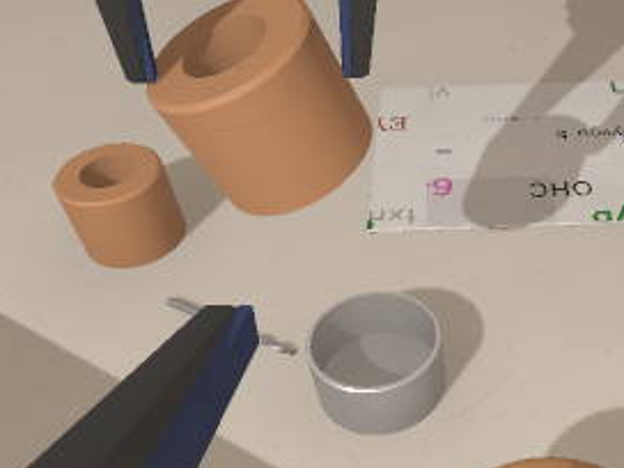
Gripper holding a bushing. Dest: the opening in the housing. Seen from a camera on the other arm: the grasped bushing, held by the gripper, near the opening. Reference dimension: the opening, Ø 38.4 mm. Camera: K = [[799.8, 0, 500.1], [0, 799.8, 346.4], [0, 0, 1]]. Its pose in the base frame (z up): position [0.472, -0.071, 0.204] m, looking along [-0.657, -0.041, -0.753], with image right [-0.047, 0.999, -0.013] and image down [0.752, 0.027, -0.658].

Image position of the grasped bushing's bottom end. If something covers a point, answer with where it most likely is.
[298, 155]
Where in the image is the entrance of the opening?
[373, 338]
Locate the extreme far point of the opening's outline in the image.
[363, 295]
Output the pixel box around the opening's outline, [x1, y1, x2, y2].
[310, 293, 436, 387]
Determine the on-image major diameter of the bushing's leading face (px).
162 px
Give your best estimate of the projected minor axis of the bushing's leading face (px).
92 px
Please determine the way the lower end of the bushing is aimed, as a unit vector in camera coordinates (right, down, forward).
[0.30, 0.55, 0.78]
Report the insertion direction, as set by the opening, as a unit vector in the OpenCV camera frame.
[0.01, 0.66, 0.75]
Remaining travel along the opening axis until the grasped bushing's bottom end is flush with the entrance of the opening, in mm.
71.7 mm
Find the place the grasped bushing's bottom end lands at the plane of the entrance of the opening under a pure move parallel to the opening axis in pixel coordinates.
[346, 356]
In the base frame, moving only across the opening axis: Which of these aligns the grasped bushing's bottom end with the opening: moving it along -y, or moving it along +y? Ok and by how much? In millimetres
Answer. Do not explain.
+y, 6.9 mm
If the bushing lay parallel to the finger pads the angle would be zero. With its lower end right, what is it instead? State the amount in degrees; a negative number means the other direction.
25
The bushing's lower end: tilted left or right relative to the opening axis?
right
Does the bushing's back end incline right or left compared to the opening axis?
left
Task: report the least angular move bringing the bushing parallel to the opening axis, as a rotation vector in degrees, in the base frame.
[-17, -6, 0]
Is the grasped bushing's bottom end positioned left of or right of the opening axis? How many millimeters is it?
left, 8.9 mm
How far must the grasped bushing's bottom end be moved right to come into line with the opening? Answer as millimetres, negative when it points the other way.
8.9
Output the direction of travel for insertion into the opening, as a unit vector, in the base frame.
[0.00, 0.00, -1.00]
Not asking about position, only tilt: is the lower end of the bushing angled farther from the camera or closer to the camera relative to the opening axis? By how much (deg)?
farther, 1°
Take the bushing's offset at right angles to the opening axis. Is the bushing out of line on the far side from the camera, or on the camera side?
On the camera side, 4.9 mm.
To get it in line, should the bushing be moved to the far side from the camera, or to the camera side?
To the far side from the camera, 4.9 mm.
